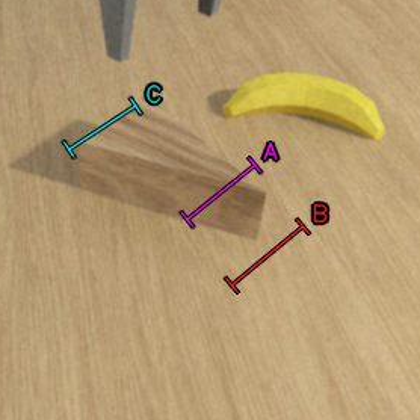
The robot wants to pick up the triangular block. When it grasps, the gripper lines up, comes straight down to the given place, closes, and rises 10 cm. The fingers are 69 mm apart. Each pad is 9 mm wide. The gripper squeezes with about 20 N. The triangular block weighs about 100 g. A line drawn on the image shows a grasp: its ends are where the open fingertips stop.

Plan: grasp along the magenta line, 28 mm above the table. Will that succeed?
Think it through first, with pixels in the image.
Open fingertips: (187, 219) and (254, 165)
Way in: clear.
The fingers overlap it by 12 mm from their tips.
Width at the pads: 18 mm
Once gripped, the pads press on it about 15° from head-on.
Weight: about 100 g
Center of mass: (158, 163), 51 mm horizontally from the middle of where it's gripped
The pads can hold that.
Answer: Yes.
